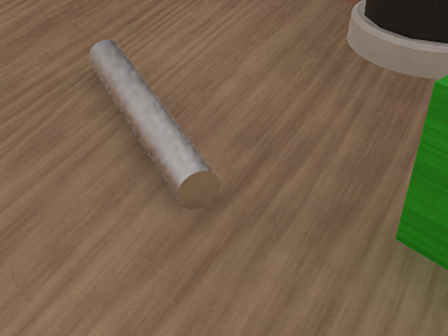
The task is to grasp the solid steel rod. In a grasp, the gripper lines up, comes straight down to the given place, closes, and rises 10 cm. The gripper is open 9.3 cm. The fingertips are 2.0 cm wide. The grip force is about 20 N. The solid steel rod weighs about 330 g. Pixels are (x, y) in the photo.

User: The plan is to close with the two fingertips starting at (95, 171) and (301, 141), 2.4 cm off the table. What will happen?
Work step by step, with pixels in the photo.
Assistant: Way in: clear.
Between the pads: nothing. They close 0.4 cm short of it.
Answer: The fingers miss it, and close on air.
